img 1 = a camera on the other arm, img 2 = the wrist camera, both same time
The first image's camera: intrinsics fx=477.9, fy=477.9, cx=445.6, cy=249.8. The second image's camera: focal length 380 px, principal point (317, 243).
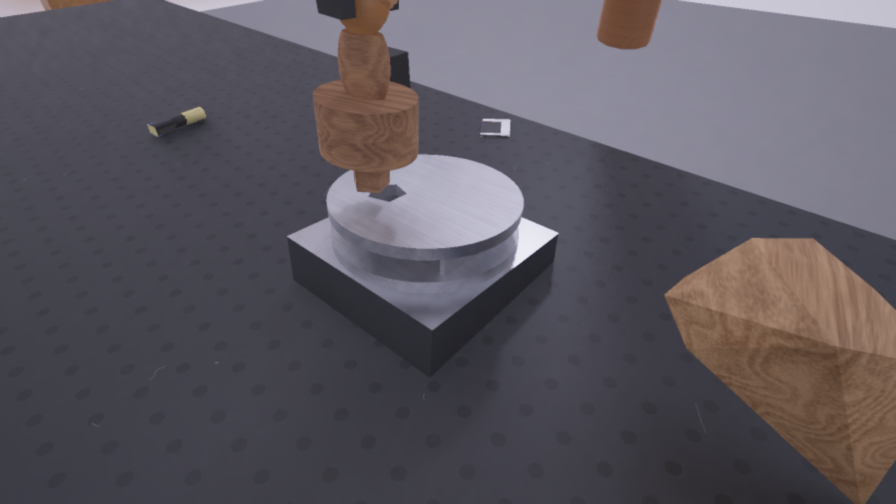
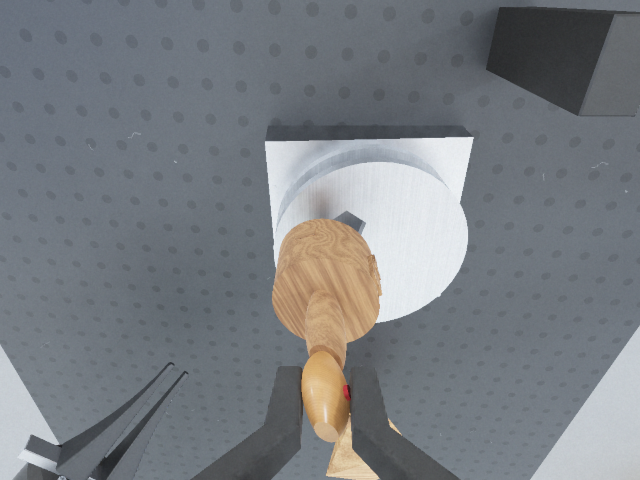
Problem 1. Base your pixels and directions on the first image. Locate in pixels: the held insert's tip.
(371, 184)

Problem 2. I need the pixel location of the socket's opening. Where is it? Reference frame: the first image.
(386, 192)

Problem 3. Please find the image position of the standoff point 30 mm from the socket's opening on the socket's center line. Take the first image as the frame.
(384, 138)

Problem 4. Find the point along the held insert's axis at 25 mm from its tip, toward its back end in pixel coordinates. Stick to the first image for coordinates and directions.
(368, 139)

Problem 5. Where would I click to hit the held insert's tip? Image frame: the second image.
(326, 238)

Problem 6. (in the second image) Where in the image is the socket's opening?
(346, 229)

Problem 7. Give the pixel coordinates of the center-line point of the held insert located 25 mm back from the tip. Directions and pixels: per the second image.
(326, 271)

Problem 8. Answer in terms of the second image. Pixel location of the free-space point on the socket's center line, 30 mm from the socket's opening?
(352, 263)

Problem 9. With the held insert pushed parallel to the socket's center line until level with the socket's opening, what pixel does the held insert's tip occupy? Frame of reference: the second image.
(325, 229)

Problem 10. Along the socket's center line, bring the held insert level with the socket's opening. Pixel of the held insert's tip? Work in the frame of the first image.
(372, 199)

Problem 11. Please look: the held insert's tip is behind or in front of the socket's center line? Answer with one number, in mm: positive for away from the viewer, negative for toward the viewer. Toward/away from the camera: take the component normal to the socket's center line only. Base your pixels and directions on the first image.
-7.1

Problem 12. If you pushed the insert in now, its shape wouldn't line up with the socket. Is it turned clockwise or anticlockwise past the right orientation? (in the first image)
It's turned anticlockwise past it.

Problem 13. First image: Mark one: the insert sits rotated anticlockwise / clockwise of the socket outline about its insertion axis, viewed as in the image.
anticlockwise

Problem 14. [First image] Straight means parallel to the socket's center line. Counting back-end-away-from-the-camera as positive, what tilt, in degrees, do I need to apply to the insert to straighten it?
3.9 degrees

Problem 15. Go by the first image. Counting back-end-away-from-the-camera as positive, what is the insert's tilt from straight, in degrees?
-3.9 degrees

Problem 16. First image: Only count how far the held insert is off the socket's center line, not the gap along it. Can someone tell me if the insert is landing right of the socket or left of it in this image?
It's landing left of it.

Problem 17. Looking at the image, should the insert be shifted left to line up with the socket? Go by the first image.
No

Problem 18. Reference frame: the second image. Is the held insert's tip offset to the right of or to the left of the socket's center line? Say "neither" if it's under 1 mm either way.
Left

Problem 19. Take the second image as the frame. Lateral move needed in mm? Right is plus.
10.5 mm
